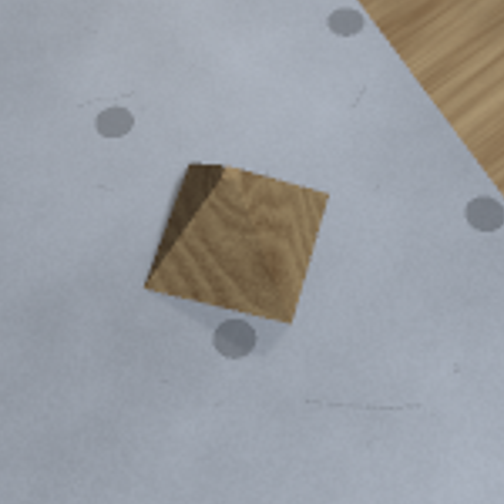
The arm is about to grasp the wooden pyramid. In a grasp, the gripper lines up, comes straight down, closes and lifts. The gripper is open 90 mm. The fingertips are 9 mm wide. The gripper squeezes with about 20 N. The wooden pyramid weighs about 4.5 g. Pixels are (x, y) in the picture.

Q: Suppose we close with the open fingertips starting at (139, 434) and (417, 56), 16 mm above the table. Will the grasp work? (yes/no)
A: no
